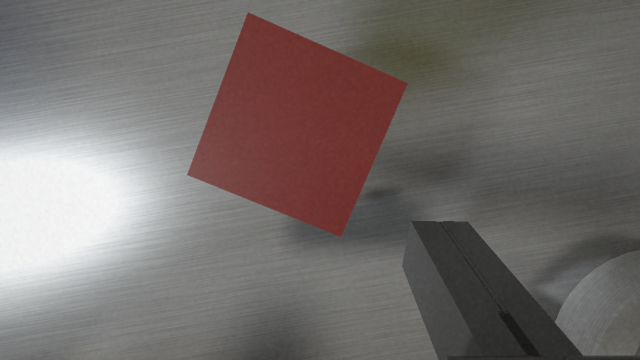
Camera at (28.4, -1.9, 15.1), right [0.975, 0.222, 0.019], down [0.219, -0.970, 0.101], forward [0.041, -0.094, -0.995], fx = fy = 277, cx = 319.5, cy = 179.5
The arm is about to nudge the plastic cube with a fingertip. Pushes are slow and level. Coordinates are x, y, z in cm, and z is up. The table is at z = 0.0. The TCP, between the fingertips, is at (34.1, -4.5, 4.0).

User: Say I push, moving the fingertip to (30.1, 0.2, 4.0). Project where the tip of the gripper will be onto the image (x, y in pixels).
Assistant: (368, 111)

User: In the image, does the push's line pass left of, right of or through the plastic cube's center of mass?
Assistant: Right of it

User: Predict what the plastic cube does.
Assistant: It slides, and turns counterclockwise by about 20° (seen from above).
